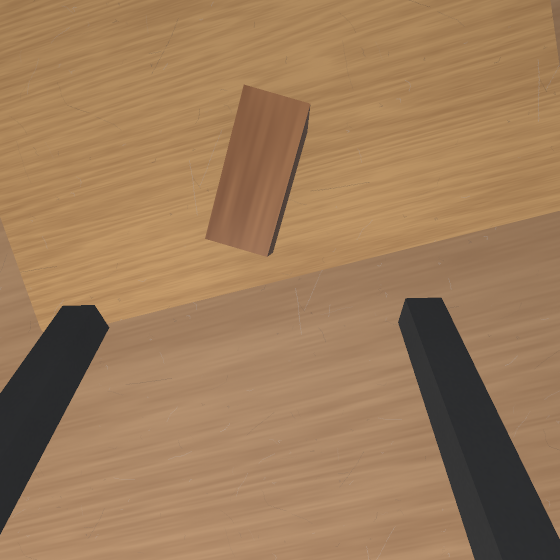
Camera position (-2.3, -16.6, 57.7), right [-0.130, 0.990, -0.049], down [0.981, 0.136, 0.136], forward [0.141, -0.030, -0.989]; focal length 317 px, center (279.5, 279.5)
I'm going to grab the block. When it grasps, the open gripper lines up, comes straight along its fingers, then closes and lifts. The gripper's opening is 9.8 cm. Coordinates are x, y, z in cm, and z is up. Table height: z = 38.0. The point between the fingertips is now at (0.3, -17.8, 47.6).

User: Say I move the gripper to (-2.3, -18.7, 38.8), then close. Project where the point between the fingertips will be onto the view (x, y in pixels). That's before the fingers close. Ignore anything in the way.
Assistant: (260, 232)

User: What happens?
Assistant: It's held firmly, and lifts cleanly.

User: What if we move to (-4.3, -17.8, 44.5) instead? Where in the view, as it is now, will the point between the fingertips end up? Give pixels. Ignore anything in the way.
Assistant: (272, 184)

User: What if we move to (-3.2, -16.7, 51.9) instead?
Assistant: (296, 183)

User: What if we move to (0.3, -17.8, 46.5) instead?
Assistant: (252, 304)
